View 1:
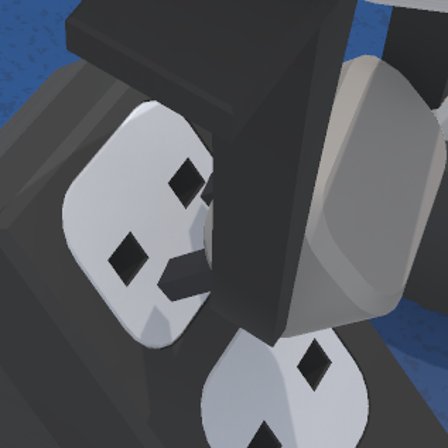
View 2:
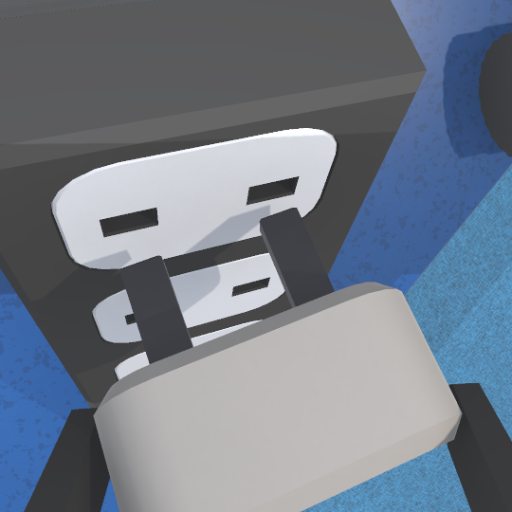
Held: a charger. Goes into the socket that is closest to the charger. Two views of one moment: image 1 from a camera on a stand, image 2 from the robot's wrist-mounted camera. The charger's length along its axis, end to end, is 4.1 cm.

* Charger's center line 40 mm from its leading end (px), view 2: (310, 498)
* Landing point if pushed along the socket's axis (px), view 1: (174, 240)
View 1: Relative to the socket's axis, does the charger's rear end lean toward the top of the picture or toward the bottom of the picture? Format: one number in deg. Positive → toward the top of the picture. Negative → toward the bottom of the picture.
2
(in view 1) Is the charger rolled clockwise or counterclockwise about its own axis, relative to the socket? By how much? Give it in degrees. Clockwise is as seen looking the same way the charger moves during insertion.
Counterclockwise, 7°
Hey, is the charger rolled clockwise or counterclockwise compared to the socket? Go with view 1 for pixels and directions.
Counterclockwise
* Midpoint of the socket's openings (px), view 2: (203, 206)
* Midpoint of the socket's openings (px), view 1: (158, 219)
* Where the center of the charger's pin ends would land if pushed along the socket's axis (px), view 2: (205, 219)
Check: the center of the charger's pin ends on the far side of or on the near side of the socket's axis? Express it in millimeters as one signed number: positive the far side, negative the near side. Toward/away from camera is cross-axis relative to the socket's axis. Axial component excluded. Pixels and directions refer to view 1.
2.4
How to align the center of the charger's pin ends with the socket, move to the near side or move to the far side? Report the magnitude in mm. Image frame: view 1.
Near side, 2.4 mm
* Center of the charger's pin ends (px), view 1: (189, 236)
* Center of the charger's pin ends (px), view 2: (211, 240)
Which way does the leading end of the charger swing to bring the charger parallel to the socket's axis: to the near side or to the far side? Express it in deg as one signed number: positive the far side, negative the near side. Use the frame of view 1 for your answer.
3
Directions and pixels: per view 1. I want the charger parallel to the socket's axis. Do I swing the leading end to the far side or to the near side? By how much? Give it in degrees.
Far side, 3°
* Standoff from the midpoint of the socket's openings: 3.8 mm
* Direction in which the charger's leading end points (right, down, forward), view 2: [-0.39, -0.84, 0.38]
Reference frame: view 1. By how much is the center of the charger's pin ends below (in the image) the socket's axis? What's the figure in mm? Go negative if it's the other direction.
4.0
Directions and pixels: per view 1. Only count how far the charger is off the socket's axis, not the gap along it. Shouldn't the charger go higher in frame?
Yes
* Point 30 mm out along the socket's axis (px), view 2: (262, 397)
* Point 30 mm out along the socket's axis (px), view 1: (291, 183)
